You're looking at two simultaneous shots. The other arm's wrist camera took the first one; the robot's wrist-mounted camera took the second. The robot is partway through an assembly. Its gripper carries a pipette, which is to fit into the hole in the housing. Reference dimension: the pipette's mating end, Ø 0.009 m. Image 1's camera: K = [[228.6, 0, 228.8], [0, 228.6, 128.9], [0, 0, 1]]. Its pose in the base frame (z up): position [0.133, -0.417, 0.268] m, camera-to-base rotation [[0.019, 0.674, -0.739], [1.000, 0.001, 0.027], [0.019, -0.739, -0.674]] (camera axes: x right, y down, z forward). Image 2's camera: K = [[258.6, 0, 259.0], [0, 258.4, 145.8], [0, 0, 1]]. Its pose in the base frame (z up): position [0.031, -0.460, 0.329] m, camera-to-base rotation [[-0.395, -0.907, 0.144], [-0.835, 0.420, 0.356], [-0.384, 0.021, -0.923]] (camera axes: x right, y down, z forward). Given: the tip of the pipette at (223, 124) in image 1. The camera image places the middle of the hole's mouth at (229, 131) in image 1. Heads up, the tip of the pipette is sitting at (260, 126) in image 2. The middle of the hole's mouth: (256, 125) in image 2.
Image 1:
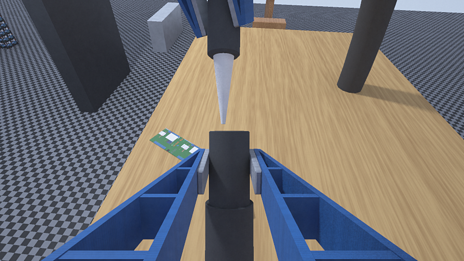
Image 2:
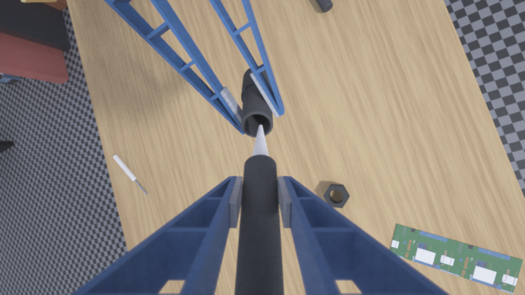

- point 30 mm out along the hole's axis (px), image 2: (256, 164)
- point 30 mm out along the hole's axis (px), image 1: (229, 61)
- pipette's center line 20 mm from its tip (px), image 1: (223, 77)
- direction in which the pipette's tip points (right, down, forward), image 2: [0.01, -0.65, 0.76]
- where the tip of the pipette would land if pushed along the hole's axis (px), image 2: (260, 122)
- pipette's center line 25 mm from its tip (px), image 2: (260, 158)
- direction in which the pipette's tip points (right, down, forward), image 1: [-0.01, 1.00, -0.03]
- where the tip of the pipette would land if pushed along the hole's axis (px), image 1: (223, 131)
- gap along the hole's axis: 3.0 mm
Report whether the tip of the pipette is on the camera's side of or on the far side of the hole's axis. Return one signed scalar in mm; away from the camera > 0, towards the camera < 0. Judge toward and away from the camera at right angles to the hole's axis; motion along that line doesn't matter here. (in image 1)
-0.5
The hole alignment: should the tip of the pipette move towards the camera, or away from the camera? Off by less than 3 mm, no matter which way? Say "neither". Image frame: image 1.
neither
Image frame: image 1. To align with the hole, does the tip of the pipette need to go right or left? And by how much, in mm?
2.6 mm right
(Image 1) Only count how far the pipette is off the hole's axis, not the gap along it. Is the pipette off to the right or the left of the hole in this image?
The left
